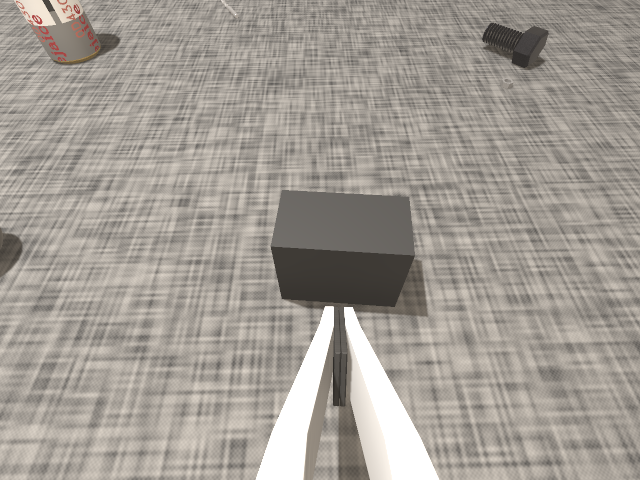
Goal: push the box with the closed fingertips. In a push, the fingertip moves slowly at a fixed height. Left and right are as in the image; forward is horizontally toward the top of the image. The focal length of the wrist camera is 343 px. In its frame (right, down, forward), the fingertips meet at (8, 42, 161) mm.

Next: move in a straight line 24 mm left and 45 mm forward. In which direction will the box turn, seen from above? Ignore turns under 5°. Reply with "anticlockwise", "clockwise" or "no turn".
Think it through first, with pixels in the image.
The push goes from (338, 329) to (291, 250).
In the image, it goes mostly up.
The center of mass is at (341, 251).
The push's line passes left of the center of mass.
Pushing up, left of the center of mass, turns it clockwise.
Answer: clockwise

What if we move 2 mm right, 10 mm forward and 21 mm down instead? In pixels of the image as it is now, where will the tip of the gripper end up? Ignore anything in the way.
(340, 325)
